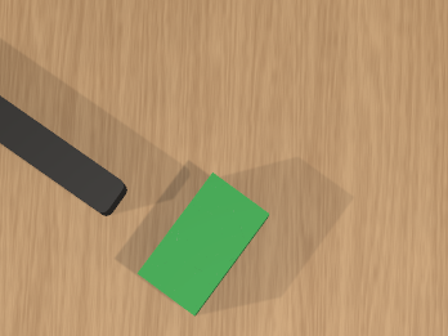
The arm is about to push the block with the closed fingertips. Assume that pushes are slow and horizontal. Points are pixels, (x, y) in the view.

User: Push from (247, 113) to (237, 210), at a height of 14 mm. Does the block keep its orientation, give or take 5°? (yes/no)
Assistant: no
